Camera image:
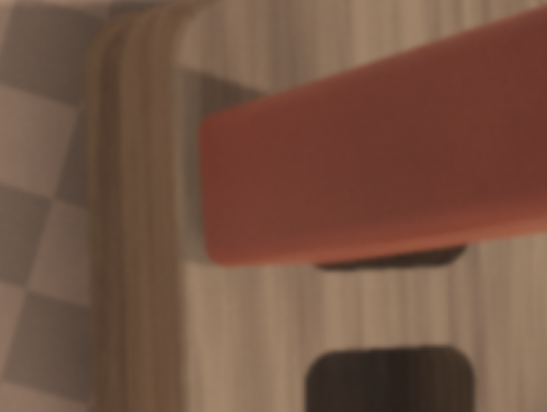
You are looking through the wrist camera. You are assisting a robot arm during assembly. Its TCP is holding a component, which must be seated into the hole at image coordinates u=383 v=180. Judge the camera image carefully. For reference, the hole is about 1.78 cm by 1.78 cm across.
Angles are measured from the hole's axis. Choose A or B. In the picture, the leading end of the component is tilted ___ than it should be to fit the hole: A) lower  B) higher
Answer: A
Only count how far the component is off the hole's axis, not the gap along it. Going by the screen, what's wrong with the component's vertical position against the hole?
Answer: It's low
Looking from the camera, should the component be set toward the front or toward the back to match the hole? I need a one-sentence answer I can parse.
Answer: It should be set toward the back.
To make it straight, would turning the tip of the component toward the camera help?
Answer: No
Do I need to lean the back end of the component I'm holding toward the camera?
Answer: Yes.
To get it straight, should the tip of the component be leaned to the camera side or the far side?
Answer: Lean it 5° to the far side.
